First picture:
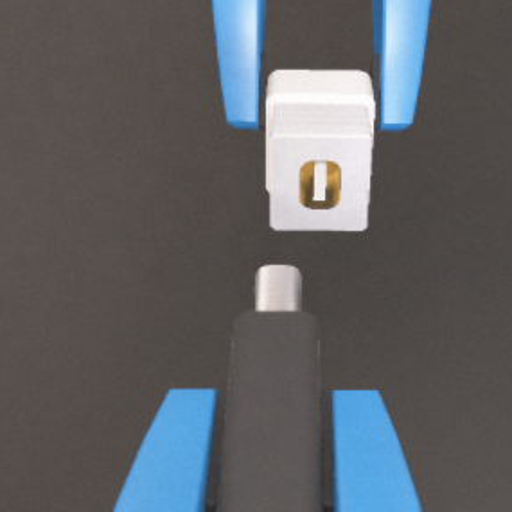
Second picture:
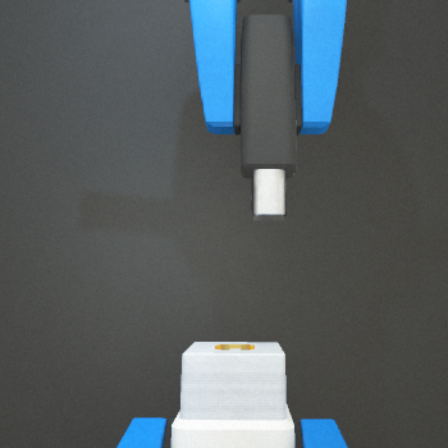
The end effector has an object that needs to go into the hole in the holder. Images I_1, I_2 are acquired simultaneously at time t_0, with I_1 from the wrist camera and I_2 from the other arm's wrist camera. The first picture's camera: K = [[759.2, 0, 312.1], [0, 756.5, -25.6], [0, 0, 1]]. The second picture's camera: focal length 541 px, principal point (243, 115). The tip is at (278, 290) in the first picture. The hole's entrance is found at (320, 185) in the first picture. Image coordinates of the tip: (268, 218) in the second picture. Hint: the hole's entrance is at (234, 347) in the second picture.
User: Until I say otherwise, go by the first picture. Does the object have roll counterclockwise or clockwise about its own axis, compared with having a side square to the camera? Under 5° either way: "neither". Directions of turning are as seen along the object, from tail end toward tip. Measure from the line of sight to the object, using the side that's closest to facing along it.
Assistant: neither
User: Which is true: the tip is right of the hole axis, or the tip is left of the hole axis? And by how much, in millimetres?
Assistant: left, 7.6 mm
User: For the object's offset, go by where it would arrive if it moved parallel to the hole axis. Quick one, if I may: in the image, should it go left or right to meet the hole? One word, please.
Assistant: right
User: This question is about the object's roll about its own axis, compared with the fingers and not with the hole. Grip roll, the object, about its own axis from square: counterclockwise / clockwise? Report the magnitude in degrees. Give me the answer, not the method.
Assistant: 0°
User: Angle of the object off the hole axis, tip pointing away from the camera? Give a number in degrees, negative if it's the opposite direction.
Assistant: 0
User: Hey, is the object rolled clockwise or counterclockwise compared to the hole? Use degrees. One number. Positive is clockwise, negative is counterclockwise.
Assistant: 0
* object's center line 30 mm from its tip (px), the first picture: (272, 463)
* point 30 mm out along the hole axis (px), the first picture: (323, 301)
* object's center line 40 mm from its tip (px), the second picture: (266, 60)
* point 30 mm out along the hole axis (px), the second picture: (236, 208)
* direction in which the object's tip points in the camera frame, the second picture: [0.00, 0.95, -0.31]
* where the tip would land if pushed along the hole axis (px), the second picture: (270, 347)
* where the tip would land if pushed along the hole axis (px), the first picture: (282, 184)
